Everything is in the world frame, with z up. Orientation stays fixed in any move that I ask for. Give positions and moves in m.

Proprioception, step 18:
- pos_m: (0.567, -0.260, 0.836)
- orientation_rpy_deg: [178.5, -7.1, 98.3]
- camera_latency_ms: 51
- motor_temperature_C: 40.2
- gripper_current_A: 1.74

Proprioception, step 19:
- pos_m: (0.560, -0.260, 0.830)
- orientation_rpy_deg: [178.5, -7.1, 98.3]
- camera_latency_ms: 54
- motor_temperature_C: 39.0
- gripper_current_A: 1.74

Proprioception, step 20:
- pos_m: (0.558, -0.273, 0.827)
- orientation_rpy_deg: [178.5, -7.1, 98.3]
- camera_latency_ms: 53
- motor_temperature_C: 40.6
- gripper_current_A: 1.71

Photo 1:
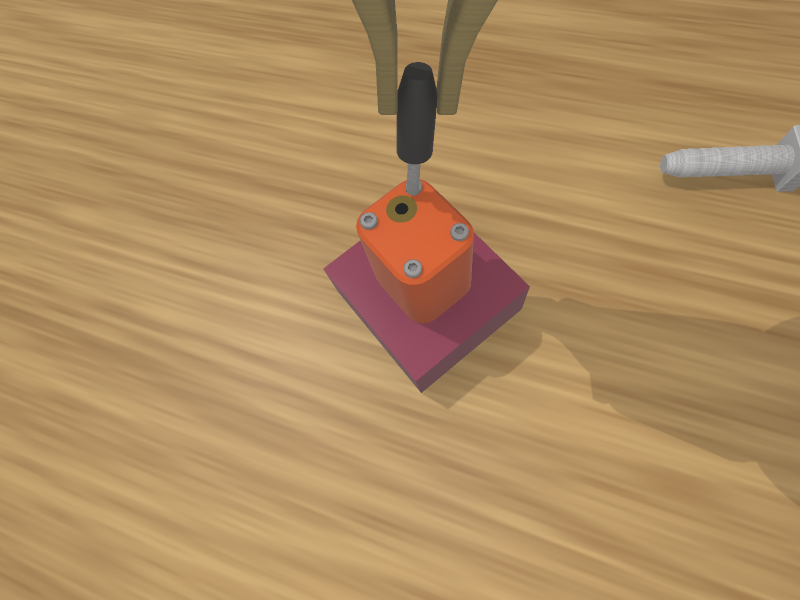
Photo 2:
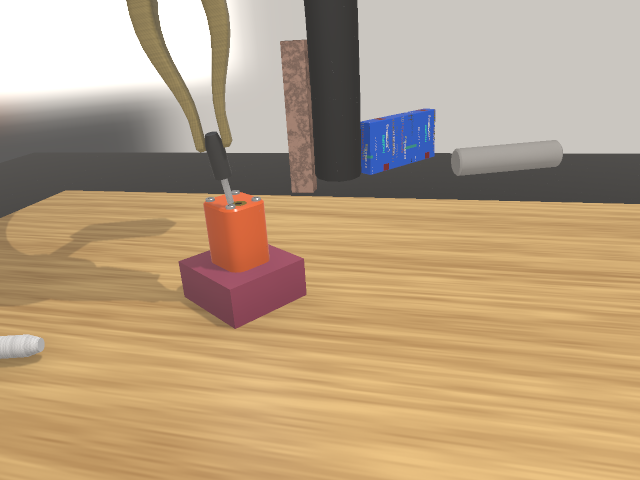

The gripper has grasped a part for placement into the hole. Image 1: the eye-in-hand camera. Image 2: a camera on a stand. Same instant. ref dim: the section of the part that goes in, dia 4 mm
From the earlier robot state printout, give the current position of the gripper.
(0.558, -0.273, 0.827)
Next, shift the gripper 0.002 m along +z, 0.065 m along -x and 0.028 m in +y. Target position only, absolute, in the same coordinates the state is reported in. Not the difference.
(0.493, -0.245, 0.829)
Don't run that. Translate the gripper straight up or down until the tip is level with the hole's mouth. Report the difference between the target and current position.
(0.000, 0.000, -0.002)
